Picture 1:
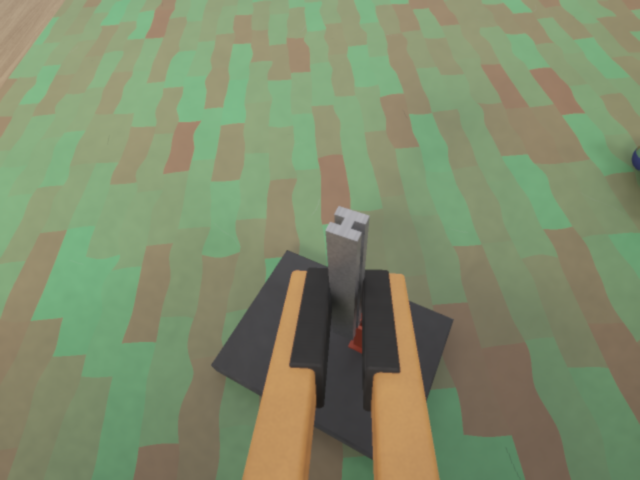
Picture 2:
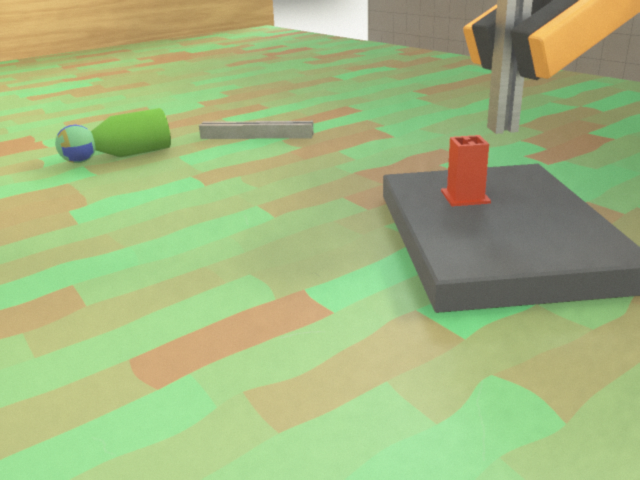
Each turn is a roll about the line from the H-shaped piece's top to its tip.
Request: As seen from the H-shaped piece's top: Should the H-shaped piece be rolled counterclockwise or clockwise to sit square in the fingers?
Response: counterclockwise
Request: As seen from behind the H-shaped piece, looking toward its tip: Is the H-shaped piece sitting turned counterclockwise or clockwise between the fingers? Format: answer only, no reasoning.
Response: clockwise
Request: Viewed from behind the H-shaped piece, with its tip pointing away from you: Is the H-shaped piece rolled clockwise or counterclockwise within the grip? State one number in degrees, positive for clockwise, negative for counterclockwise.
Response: +21
